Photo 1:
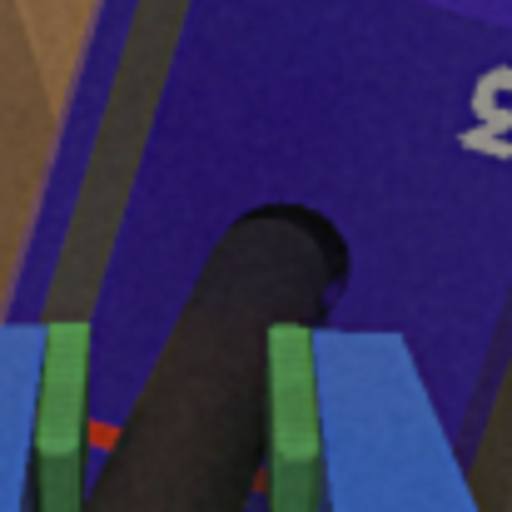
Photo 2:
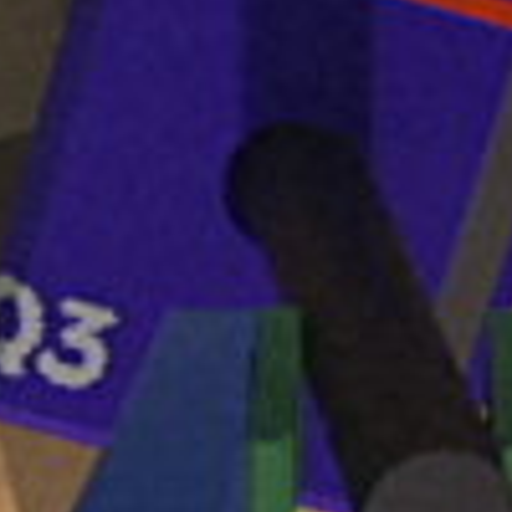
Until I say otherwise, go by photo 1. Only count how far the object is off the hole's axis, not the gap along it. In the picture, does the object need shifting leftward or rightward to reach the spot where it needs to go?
It needs shifting rightward.
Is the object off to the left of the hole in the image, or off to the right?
It's off to the left.
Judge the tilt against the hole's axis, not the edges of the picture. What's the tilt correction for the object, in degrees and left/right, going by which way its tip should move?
9° left
